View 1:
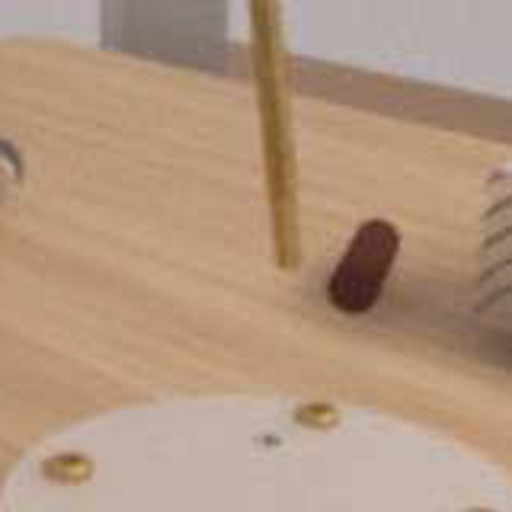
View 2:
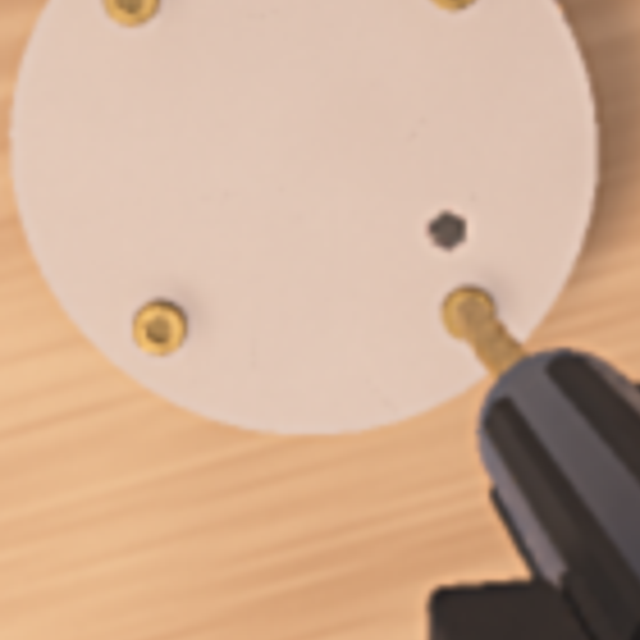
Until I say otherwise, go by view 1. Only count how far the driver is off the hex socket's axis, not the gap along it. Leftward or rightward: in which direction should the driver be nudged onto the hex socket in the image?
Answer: Leftward

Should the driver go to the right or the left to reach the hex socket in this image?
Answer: The left

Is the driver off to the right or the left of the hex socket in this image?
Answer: The right

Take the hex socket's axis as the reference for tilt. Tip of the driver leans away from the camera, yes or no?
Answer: No

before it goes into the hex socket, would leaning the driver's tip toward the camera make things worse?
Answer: yes

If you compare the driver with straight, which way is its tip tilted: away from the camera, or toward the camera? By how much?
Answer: Toward the camera, 2 degrees

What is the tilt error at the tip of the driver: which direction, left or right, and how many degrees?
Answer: Right, 9°

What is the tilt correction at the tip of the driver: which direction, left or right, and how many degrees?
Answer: Left, 9°

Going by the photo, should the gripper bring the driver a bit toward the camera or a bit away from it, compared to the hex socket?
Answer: A bit toward the camera, 3.9 mm.
